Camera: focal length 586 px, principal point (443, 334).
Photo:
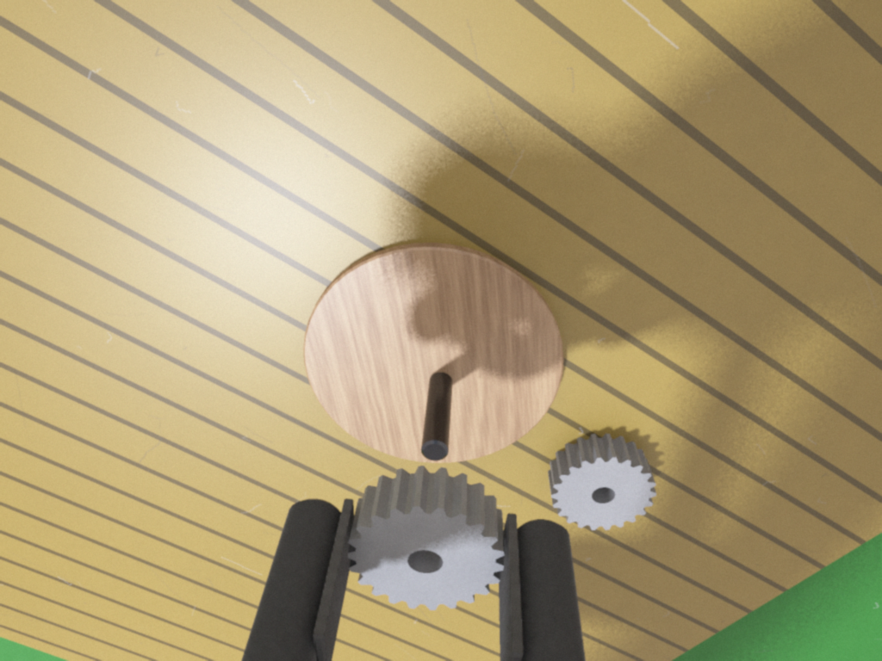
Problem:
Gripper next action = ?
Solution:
It's lined up and straight, so guide it straight on.

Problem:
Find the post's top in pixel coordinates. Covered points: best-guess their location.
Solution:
(434, 452)

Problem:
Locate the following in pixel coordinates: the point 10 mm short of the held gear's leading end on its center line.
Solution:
(425, 560)

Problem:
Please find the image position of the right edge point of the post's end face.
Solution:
(445, 453)

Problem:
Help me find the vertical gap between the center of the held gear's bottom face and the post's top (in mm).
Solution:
20 mm

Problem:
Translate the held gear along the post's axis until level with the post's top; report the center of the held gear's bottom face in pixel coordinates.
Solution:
(435, 452)

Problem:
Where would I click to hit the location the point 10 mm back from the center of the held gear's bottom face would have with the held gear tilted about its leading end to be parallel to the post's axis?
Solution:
(425, 560)
